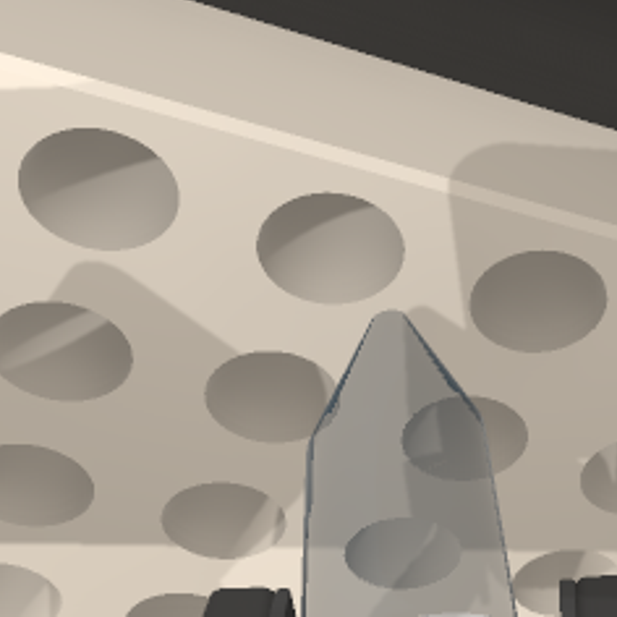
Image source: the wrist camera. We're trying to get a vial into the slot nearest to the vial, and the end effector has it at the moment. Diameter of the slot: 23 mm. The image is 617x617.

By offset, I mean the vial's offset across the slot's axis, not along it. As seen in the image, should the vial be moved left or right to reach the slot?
Left
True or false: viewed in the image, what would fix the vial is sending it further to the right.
False
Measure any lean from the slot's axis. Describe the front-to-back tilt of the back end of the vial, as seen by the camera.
Leaning toward the camera
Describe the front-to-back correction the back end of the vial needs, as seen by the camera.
Leaning away from the camera
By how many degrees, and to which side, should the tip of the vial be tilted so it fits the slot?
8° to the right
